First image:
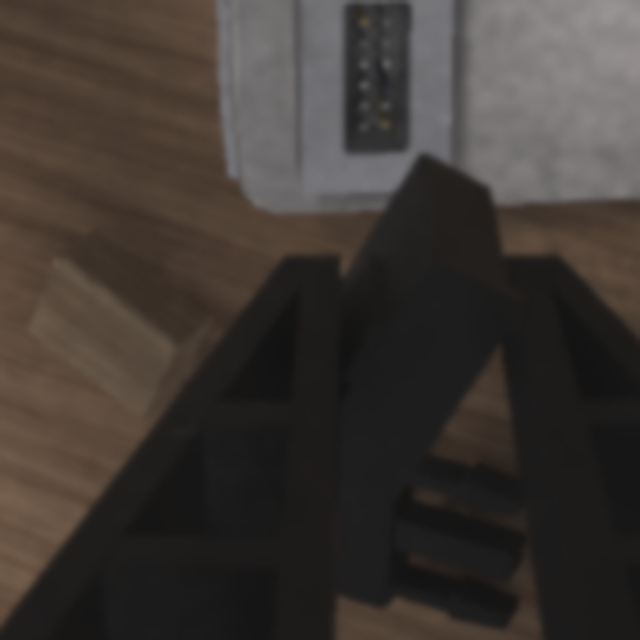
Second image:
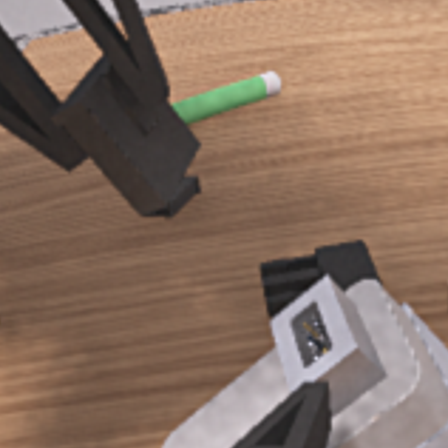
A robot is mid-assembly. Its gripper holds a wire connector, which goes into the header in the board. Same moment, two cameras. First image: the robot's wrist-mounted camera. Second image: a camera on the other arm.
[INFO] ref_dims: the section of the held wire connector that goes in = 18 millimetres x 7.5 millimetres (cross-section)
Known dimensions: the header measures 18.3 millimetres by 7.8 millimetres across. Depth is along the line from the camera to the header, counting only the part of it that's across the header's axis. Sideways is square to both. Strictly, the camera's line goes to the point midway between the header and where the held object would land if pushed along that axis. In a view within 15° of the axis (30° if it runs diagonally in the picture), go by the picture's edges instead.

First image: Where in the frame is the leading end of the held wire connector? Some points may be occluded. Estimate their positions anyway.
(406, 250)
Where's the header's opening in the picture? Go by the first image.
(376, 78)
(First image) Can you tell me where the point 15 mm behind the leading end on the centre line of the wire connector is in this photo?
(411, 325)
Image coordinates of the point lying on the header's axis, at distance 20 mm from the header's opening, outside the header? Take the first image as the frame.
(400, 140)
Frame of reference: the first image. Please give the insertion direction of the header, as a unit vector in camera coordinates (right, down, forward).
[-0.11, -0.40, 0.91]
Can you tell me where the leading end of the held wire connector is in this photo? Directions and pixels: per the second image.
(171, 179)
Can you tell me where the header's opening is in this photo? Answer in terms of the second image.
(310, 333)
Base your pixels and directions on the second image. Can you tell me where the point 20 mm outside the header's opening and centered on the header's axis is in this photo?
(249, 276)
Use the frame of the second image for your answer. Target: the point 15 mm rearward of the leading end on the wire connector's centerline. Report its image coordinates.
(123, 119)
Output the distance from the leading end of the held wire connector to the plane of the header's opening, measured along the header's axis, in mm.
46.0 mm
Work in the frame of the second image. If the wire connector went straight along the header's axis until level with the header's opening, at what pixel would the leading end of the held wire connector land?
(320, 322)
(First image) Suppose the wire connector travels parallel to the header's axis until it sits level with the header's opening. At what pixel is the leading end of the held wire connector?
(350, 85)
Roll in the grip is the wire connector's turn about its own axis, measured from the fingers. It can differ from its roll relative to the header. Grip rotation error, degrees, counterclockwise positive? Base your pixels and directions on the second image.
-30°
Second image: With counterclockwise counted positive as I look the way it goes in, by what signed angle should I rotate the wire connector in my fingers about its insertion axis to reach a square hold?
30°
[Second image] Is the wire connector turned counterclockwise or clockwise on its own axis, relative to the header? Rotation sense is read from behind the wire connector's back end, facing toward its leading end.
Clockwise
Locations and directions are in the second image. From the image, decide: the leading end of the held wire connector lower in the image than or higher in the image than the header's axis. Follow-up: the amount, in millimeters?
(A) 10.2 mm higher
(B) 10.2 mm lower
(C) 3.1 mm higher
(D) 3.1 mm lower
C
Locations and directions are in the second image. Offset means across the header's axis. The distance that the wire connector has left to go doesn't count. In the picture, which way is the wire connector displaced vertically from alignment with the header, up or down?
Up
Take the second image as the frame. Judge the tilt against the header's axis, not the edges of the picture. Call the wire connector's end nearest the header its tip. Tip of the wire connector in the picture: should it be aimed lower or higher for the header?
higher
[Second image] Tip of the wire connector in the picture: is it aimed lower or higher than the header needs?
lower
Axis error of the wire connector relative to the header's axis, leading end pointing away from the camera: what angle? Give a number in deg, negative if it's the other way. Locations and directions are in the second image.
+2
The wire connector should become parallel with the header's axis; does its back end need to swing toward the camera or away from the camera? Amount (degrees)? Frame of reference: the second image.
Away, 2 degrees
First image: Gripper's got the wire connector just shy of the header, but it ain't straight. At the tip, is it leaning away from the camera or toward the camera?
Away
